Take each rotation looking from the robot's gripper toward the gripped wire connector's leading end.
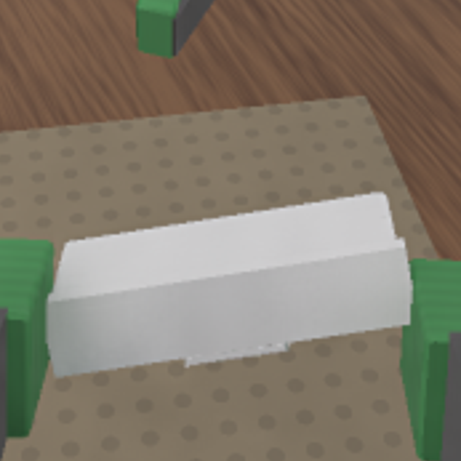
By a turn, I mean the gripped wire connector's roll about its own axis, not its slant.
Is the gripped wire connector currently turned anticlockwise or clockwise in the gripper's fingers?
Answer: Anticlockwise
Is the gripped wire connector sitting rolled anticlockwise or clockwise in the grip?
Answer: Anticlockwise
